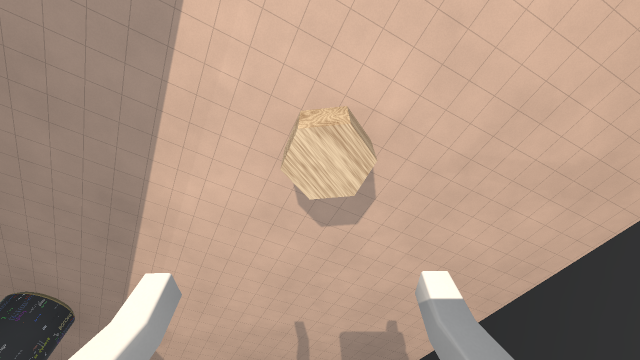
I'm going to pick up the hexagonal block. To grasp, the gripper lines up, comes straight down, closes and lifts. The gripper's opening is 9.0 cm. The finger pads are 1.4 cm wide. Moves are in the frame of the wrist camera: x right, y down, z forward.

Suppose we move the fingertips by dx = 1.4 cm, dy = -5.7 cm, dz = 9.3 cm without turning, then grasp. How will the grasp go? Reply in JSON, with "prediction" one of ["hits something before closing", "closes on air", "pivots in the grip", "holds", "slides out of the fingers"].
{"prediction": "holds"}

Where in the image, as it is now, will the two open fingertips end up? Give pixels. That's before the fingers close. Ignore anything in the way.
(263, 155) and (392, 153)

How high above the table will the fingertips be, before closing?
1.5 cm
